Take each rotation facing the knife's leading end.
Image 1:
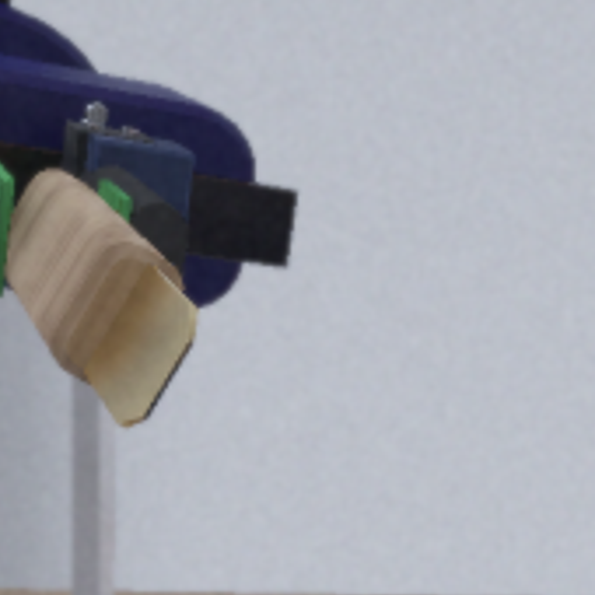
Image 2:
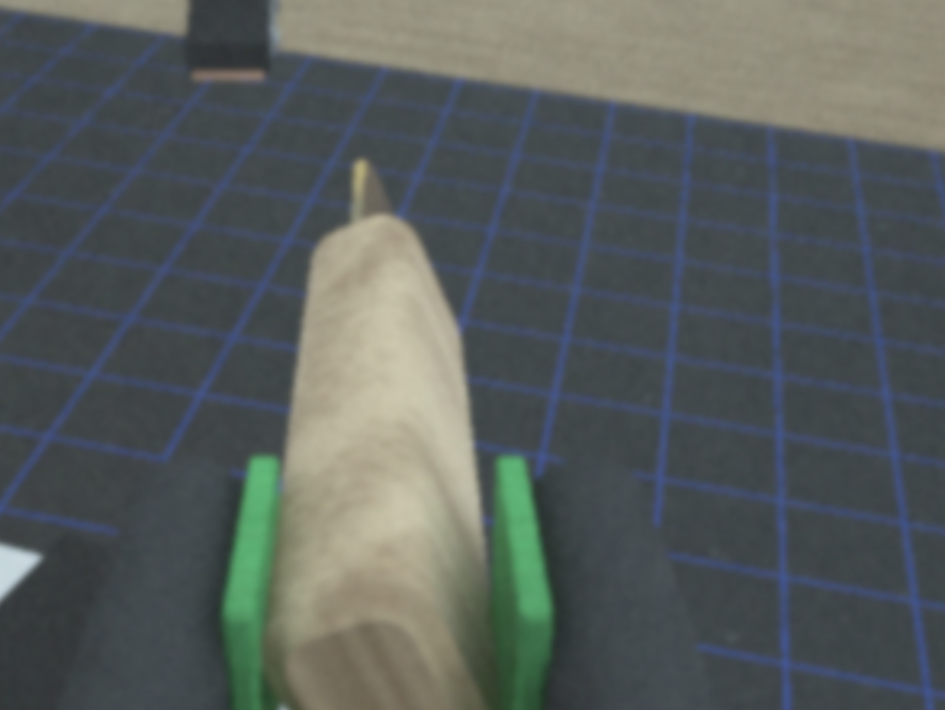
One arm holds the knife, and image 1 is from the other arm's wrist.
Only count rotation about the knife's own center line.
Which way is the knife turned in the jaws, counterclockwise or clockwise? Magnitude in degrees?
24° clockwise
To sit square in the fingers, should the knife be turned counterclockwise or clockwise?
counterclockwise
